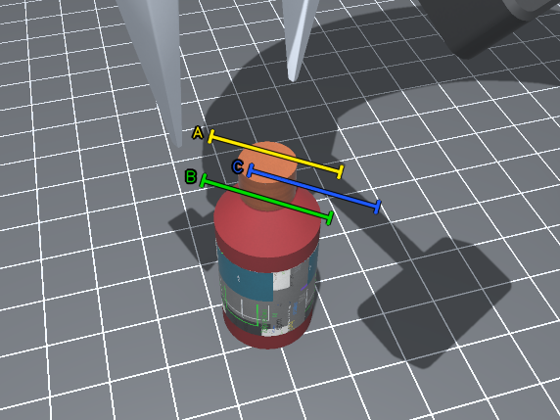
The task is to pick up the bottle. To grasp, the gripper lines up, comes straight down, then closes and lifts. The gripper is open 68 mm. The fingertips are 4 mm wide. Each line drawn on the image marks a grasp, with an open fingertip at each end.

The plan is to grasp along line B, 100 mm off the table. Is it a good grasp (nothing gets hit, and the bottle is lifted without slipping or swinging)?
Yes.
